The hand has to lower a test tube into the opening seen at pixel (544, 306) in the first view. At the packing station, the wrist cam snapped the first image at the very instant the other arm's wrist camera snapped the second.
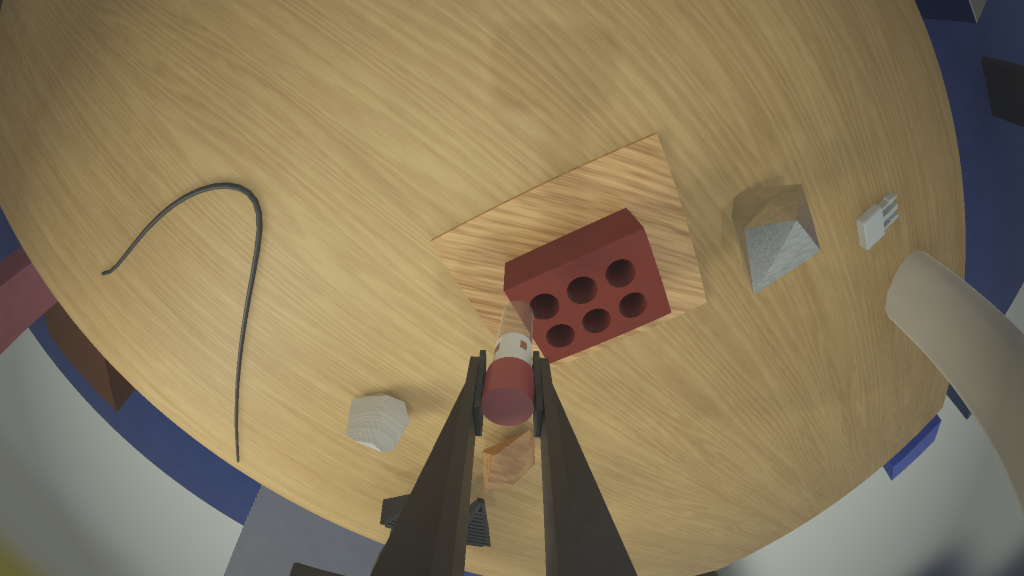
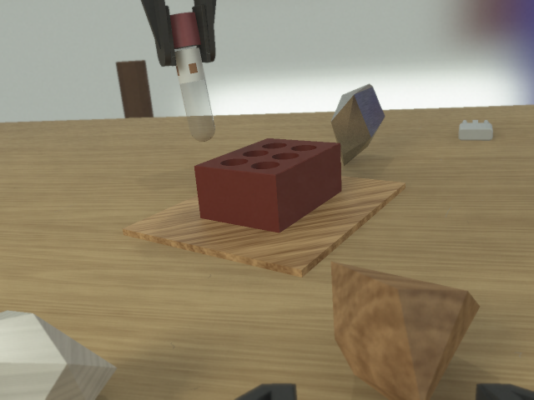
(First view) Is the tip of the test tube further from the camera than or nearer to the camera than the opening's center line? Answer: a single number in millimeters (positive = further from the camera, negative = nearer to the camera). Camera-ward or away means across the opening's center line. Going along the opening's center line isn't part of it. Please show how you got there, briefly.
The first view: tip at [518, 308], opening at [544, 306]
The second view: tip at [204, 141], opening at [234, 162]
Let g be the gap along the axis, d the offset away from the first view's camera, and s the offset to the right in the first view
s ≈ -11.5 mm
In the first view it looks -0.7 mm out along the axis: 0.54 g + 0.84 d + 0.05 s = -0.7
In the second view it looks 12.0 mm out along the axis: 0.97 g - 0.21 d + 0.12 s = 12.0
Solving: g = 12.1 mm, d = -7.9 mm
Answer: -7.9
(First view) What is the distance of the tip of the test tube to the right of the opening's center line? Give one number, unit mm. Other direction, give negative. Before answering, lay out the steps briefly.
Tip at [518, 308], opening at [544, 306]
Gap along the axis ≈ 12.0 mm
Pushed straight in, it lands at [518, 294]
Its miss has a component of 25.0 px to the left
Scale that way ≈ 2.16 px/mm
Offset = 25.0 / 2.16 = 11.6 mm
Answer: -11.6
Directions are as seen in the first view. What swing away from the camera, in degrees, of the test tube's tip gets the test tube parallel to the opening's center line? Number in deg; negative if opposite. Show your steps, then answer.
If it were straight, the test tube would be seen about 33° from end-on
It's seen about 28° from end-on
Its tail end leans 33 - 28 = 5° nearer to the camera, so its tip points further from the camera
Answer: -5
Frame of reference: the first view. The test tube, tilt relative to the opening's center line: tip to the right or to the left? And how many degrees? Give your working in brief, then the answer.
Tip at [518, 308]
50 mm back along its center line: [509, 382]
If it were straight, that would be at [519, 393]
The difference has a component of 8.6 px to the left
At about 3.16 px/mm, that's 8.6 / 3.16 = 2.7 mm
Its tail end leans asin(2.7 / 50) = 3° that way, so its tip points to the right
Answer: Right, 3°
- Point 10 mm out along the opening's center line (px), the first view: [545, 319]
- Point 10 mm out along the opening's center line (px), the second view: [232, 143]
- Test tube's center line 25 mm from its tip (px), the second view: [194, 92]
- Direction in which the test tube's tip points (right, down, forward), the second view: [0.17, 0.95, 0.27]
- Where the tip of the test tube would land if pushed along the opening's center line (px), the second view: [207, 163]
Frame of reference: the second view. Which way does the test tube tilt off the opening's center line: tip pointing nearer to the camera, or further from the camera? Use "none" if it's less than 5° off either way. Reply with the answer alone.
none
